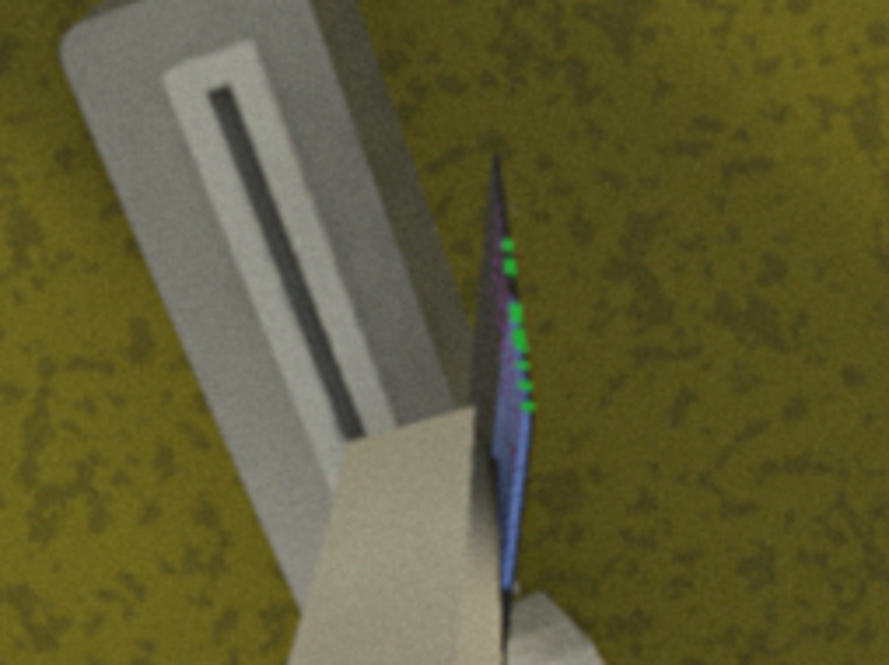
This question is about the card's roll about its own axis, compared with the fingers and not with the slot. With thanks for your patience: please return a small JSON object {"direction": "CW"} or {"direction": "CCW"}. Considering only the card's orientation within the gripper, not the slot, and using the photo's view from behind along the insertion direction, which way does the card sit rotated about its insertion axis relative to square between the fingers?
{"direction": "CW"}
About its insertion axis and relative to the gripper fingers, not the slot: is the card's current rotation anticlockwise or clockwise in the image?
clockwise
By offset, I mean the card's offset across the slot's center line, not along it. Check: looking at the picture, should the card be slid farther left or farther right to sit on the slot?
Farther left
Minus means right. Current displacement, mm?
-22.9 mm
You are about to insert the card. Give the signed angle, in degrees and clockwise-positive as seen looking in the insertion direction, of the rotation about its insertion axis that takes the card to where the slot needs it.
-22.8°
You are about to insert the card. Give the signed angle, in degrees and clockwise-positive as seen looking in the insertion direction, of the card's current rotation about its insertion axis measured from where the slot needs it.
+22.8°
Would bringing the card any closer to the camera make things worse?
No
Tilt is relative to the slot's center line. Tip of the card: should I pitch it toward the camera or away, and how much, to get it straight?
Toward, 5.8°
